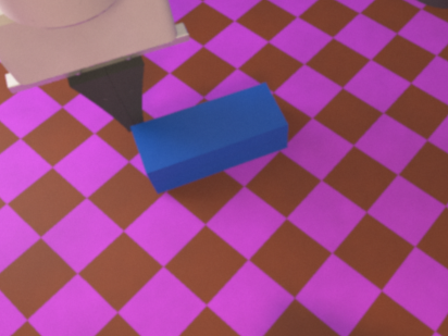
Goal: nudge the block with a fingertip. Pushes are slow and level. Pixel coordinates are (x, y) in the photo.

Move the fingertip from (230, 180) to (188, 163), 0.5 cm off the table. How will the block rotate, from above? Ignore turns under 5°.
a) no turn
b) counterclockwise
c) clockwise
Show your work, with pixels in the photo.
In the photo, it goes mostly left.
The center of mass is at (212, 137). Projected to the push's height, it's at (214, 145).
The push's line passes below the center of mass.
Pushing left, below the center of mass, turns it clockwise.
Answer: c
